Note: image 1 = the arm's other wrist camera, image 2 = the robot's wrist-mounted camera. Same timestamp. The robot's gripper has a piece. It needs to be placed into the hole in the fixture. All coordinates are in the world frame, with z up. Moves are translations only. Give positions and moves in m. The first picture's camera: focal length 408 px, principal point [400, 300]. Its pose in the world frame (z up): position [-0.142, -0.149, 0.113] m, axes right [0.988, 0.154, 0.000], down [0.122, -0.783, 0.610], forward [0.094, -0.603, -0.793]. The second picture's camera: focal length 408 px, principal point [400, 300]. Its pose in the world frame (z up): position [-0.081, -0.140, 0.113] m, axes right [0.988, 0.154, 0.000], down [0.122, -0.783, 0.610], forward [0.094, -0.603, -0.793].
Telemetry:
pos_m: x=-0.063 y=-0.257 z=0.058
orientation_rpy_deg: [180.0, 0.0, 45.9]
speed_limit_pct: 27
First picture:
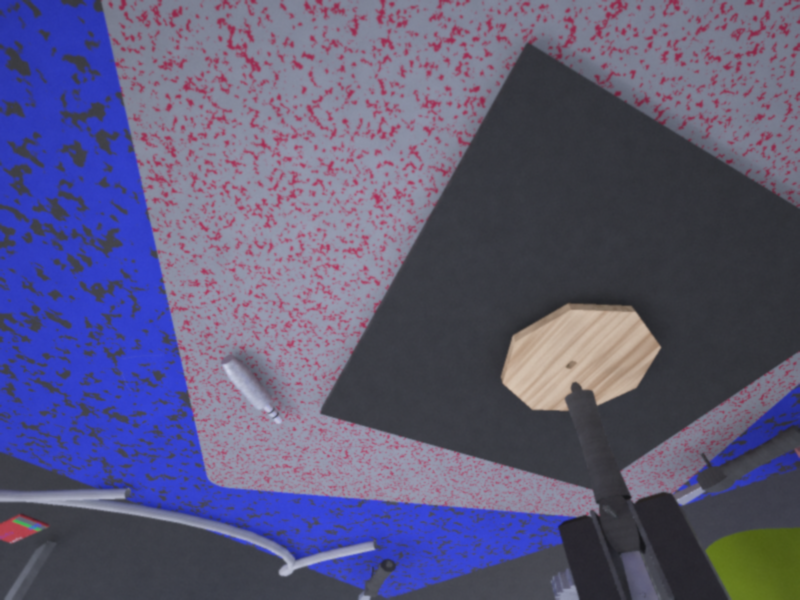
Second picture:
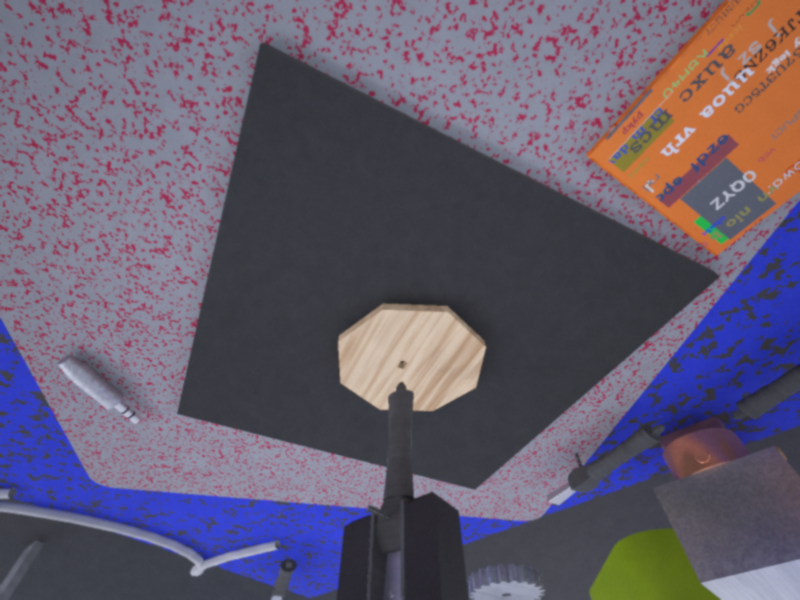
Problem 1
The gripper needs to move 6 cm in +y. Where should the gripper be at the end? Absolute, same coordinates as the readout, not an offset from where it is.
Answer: x=-0.063 y=-0.197 z=0.058
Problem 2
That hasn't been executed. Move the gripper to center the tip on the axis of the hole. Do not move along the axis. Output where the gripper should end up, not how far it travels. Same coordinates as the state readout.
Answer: x=-0.063 y=-0.255 z=0.058
